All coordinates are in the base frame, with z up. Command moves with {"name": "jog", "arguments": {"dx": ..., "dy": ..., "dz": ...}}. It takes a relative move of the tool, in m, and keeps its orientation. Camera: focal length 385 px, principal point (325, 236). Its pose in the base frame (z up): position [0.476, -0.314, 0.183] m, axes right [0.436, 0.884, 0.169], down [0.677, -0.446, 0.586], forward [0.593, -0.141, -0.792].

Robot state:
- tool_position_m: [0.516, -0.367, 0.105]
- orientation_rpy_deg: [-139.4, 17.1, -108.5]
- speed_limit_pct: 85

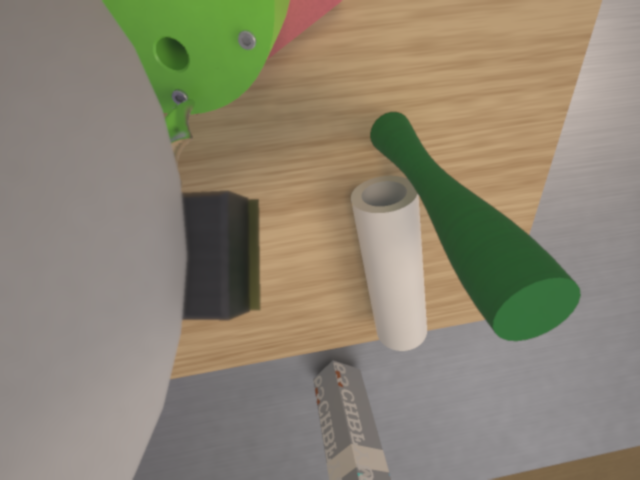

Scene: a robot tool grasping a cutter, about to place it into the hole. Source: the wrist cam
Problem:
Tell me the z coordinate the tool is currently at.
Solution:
0.105
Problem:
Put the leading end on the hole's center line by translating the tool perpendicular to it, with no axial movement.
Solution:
{"name": "jog", "arguments": {"dx": -0.016, "dy": 0.006, "dz": 0.003}}
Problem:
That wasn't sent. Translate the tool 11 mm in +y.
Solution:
{"name": "jog", "arguments": {"dx": 0.000, "dy": 0.011, "dz": 0.000}}
